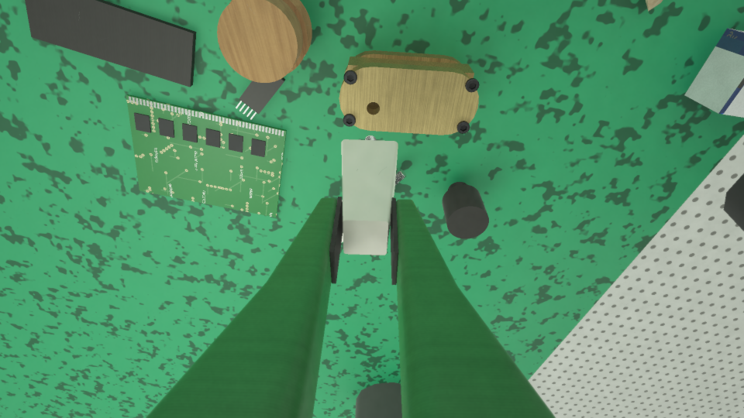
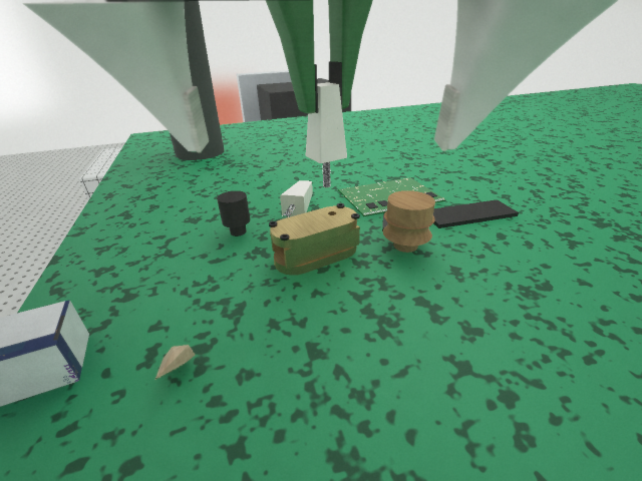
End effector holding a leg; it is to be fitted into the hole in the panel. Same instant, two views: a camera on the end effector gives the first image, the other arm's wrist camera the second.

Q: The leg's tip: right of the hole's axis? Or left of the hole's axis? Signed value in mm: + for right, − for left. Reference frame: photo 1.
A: -0.6

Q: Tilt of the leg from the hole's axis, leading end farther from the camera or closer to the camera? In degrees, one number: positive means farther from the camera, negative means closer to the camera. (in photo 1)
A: 0

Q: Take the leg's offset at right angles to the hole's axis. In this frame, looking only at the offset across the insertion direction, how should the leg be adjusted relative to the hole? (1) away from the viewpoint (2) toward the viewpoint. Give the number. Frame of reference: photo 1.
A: 2
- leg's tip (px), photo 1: [370, 140]
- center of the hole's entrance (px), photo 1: [373, 108]
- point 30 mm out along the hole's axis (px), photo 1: [372, 133]
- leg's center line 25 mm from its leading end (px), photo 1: [369, 166]
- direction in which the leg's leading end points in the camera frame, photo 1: [0.02, -0.59, 0.81]
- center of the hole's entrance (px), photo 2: [332, 213]
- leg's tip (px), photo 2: [326, 186]
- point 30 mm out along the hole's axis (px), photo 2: [331, 177]
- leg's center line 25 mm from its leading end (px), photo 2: [326, 155]
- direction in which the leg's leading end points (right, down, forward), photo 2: [0.03, 0.85, 0.53]
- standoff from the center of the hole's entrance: 19.9 mm
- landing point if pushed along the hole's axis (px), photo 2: [327, 209]
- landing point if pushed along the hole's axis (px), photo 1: [371, 124]
